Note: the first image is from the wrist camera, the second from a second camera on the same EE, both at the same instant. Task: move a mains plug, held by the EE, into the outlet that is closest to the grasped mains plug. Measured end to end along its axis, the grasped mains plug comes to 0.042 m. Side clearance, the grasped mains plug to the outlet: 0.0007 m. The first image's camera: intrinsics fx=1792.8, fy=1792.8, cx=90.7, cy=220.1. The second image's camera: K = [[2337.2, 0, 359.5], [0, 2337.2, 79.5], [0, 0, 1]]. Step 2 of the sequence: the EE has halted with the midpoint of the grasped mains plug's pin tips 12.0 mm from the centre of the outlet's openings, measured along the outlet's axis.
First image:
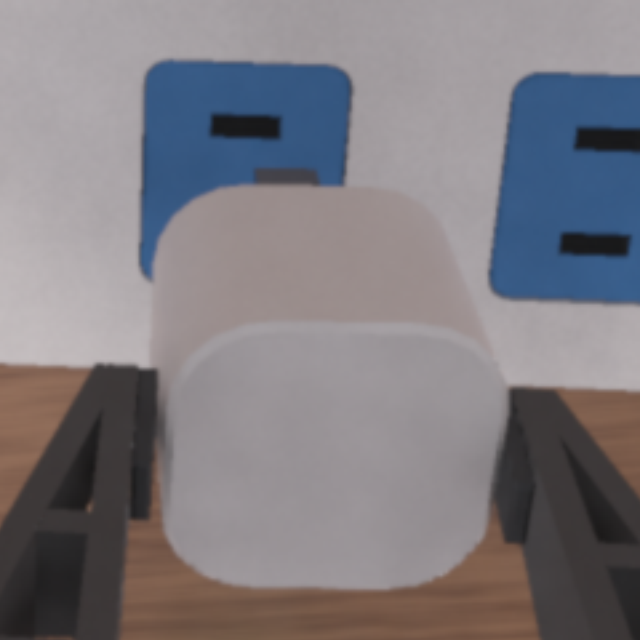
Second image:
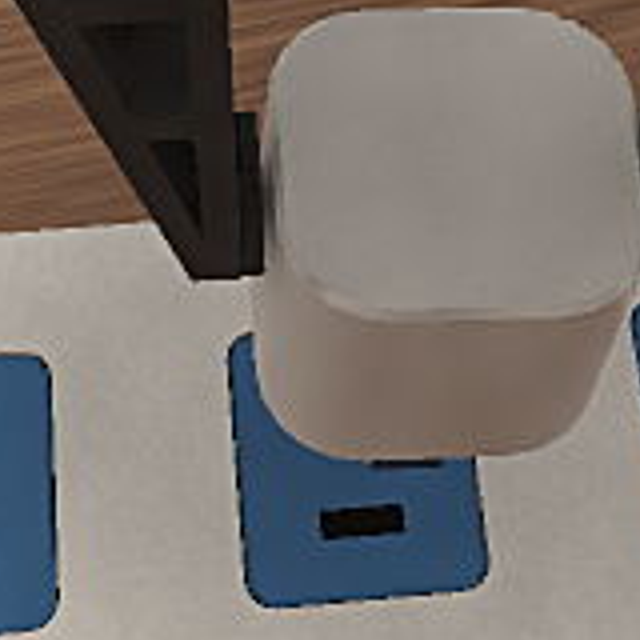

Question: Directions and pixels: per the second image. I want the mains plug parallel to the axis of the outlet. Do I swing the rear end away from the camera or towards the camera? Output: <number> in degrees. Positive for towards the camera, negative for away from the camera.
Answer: 1

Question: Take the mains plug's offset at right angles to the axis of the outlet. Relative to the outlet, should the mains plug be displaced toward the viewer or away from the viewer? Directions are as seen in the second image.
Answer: Toward the viewer

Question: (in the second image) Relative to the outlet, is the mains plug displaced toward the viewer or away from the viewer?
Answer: Away from the viewer

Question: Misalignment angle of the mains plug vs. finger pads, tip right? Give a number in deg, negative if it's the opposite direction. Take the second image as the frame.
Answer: -5

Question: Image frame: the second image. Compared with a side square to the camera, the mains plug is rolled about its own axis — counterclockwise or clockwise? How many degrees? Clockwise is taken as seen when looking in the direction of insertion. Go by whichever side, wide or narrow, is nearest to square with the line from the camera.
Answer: counterclockwise, 19°

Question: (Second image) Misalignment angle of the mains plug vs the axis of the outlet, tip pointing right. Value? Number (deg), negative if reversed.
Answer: -5

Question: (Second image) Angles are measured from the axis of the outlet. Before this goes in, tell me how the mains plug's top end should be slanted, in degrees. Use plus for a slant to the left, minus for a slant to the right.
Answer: +5°
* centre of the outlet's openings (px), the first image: (242, 179)
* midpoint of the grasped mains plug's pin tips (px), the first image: (279, 228)
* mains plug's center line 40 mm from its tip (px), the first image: (330, 452)
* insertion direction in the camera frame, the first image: [0.07, -0.46, 0.89]
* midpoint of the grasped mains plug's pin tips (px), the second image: (397, 396)
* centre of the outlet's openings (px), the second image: (355, 457)
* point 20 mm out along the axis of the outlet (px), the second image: (359, 363)
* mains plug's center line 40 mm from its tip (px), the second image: (457, 166)
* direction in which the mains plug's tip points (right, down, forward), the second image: [-0.10, 0.54, 0.84]
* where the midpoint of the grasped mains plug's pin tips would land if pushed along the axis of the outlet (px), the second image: (393, 450)
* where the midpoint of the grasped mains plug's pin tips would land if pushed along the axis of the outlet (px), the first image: (276, 177)
